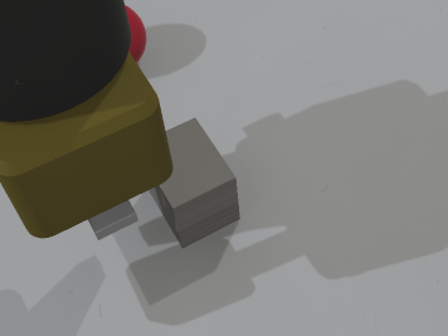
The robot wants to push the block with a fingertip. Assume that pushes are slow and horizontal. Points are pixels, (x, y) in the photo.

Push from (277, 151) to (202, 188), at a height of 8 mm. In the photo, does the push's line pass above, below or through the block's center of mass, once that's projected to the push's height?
Through it

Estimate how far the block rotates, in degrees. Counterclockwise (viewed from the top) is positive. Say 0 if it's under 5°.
0
